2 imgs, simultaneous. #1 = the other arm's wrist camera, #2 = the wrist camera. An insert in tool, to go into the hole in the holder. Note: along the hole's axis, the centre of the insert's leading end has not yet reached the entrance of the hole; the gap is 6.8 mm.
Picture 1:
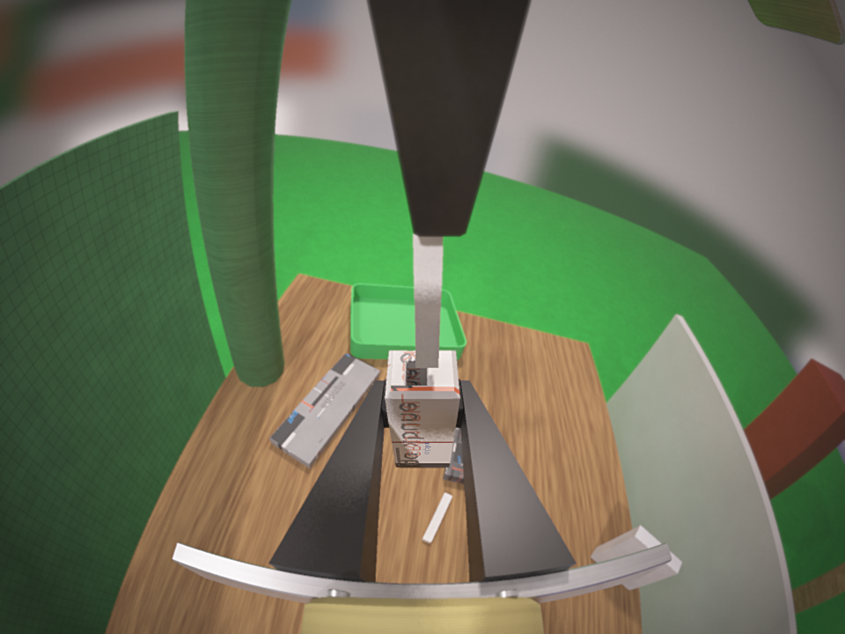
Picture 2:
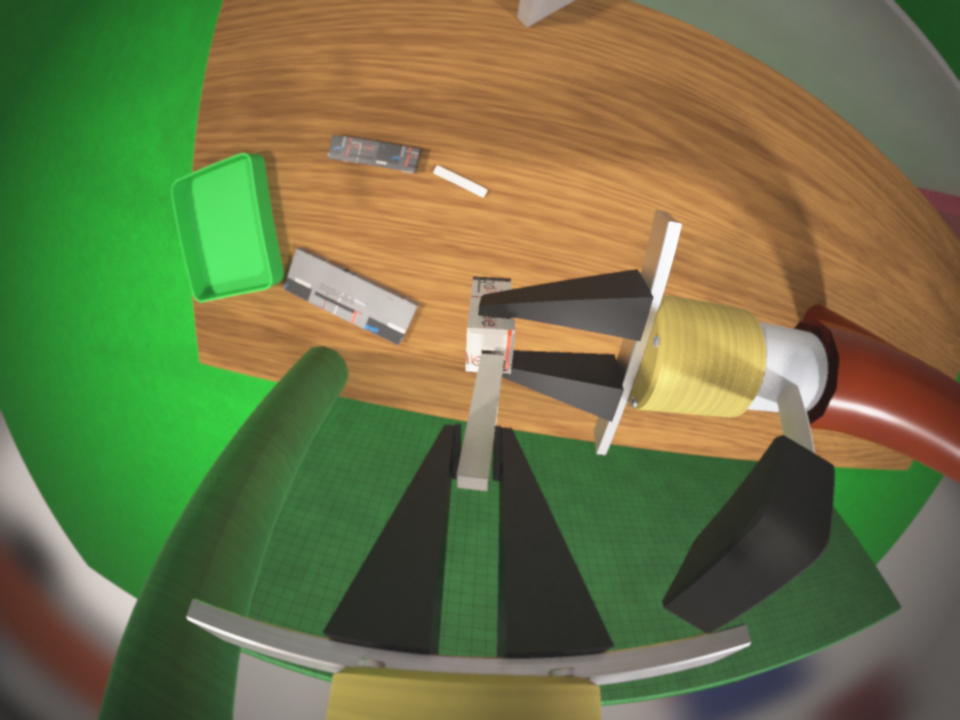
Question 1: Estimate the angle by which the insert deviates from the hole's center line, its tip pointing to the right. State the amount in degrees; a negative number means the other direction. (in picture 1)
0
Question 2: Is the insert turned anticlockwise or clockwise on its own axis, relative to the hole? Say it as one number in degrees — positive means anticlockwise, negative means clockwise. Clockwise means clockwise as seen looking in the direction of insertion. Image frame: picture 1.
1
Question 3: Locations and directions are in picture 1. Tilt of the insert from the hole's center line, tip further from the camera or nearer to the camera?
Nearer
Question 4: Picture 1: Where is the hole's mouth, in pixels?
[416, 372]
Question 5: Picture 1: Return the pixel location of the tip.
[426, 358]
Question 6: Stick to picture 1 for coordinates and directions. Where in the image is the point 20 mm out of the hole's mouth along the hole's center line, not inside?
[415, 326]
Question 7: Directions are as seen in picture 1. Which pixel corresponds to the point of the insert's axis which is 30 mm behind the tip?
[427, 270]
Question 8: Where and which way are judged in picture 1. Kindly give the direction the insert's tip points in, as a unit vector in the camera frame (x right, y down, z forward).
[0.00, 0.81, 0.59]
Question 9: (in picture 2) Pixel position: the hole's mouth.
[492, 357]
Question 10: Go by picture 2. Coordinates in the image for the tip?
[492, 360]
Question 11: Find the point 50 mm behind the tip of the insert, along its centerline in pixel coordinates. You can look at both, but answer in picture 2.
[477, 453]
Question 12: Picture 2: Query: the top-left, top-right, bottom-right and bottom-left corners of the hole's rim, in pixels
[481, 350], [503, 351], [502, 364], [480, 363]
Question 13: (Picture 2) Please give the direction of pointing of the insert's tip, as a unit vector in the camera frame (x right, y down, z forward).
[0.12, -0.59, 0.80]
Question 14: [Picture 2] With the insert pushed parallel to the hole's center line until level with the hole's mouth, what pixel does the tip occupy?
[492, 351]
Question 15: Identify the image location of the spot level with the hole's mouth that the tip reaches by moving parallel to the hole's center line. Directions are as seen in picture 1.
[426, 372]
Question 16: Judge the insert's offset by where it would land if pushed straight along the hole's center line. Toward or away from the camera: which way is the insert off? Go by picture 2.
Toward the camera
